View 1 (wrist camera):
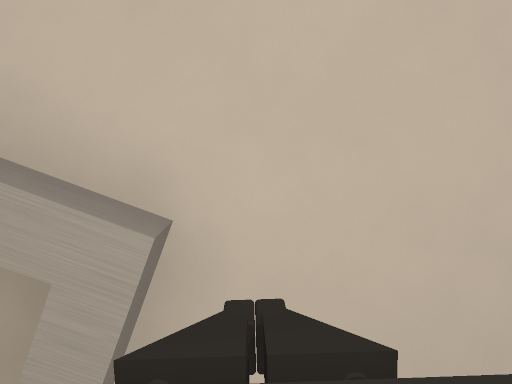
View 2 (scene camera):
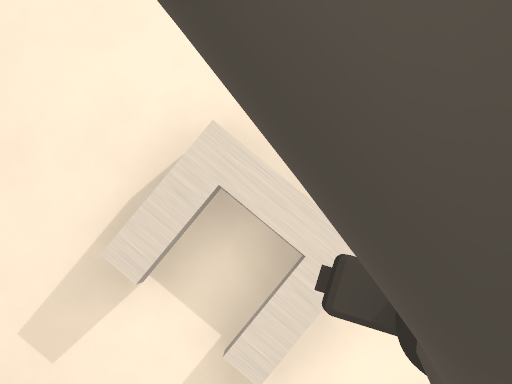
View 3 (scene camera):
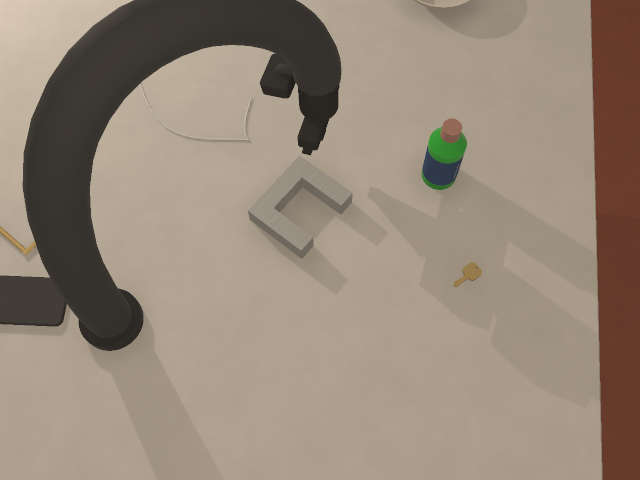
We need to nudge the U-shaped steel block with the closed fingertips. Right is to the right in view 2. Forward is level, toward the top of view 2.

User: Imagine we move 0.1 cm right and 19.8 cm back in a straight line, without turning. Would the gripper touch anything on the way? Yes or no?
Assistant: Yes
